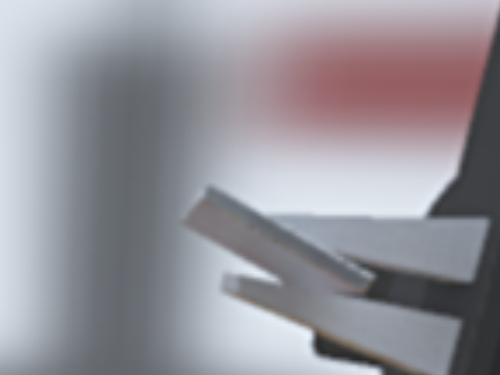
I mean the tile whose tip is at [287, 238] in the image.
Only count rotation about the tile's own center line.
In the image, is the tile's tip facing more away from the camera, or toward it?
toward

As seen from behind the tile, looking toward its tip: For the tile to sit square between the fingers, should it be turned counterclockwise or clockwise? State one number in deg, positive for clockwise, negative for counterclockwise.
18.2
